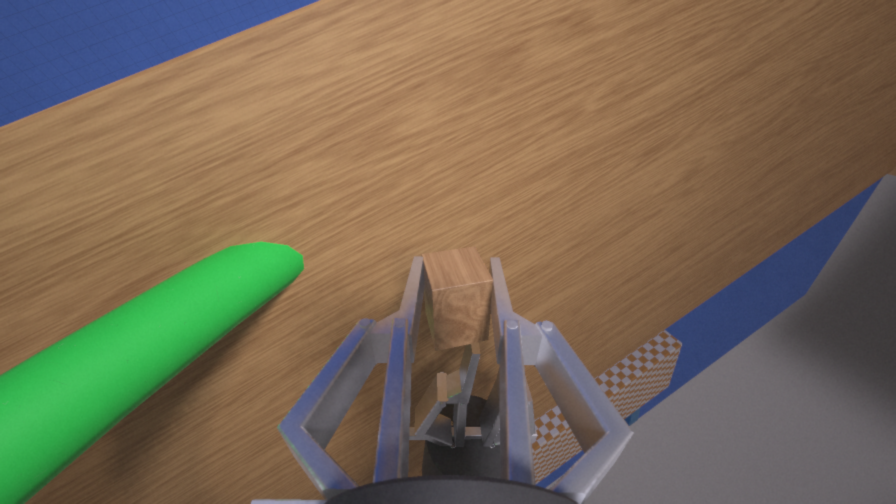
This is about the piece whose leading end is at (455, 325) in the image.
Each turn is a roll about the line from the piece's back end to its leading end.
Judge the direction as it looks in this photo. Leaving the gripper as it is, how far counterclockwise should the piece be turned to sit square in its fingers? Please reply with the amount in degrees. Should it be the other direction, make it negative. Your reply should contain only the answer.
-15
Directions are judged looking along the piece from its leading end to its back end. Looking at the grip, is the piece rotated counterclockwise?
no
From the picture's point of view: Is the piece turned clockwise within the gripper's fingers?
no
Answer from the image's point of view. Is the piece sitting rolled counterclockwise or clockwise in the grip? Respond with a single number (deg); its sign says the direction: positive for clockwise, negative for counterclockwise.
-15
